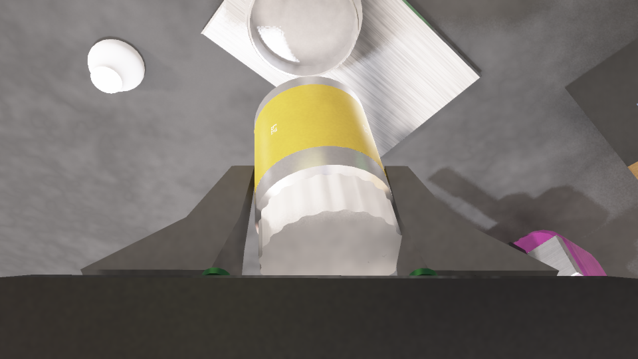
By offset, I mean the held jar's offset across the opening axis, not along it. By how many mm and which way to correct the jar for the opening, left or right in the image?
4.2 mm left
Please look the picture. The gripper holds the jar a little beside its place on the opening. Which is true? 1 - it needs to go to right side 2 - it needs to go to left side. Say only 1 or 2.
2
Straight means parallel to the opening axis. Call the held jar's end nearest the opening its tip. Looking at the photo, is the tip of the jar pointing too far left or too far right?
It's pointing too far left.
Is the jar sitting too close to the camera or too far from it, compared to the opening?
Too far
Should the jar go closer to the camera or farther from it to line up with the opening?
Closer
